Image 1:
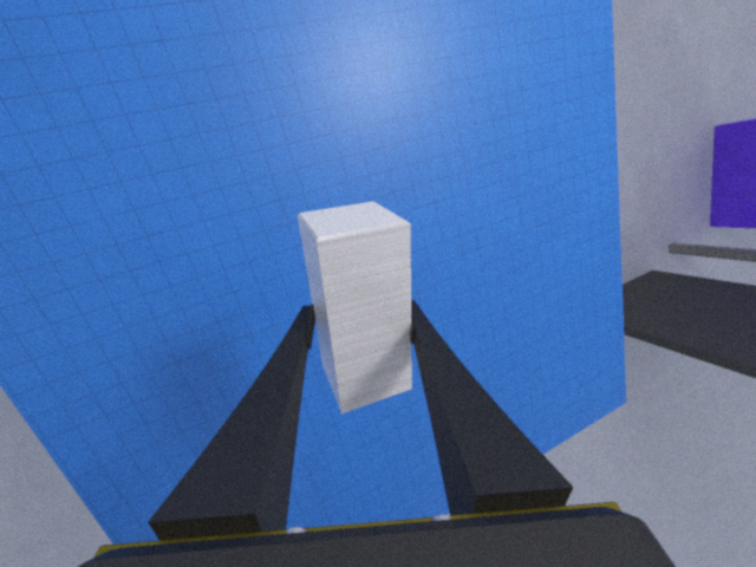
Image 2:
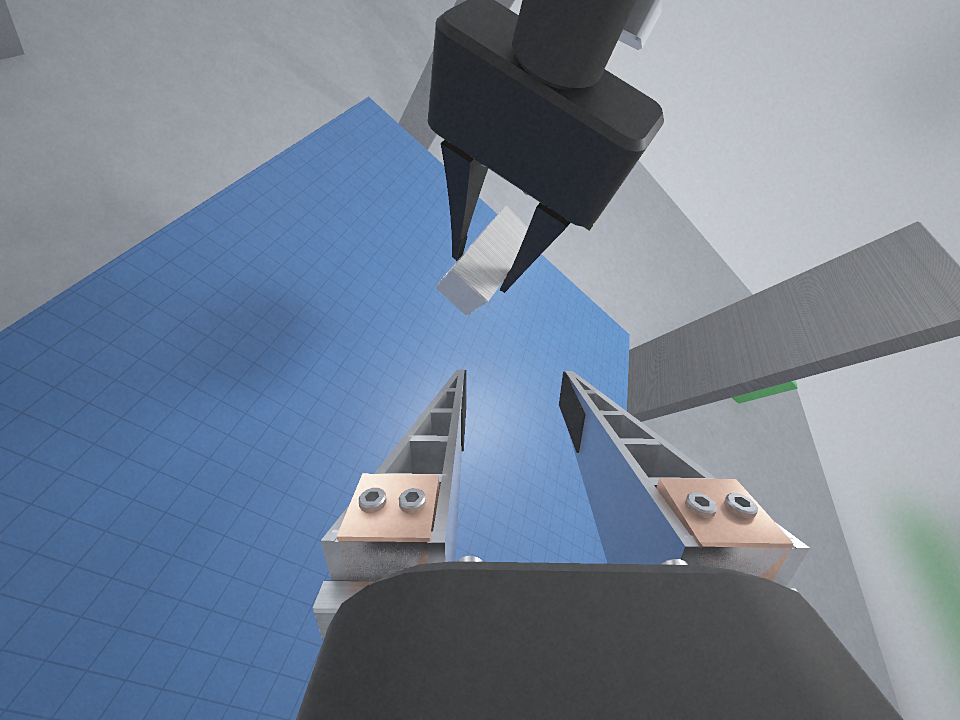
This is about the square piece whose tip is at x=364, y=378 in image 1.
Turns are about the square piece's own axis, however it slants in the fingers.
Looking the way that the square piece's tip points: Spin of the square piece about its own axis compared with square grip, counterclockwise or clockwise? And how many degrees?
Counterclockwise, 18 degrees
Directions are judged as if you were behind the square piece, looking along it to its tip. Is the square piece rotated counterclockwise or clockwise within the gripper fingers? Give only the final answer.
Counterclockwise
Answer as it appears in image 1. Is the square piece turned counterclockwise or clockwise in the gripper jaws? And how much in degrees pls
Counterclockwise, 18 degrees
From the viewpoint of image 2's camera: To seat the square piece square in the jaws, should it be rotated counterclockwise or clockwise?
Counterclockwise
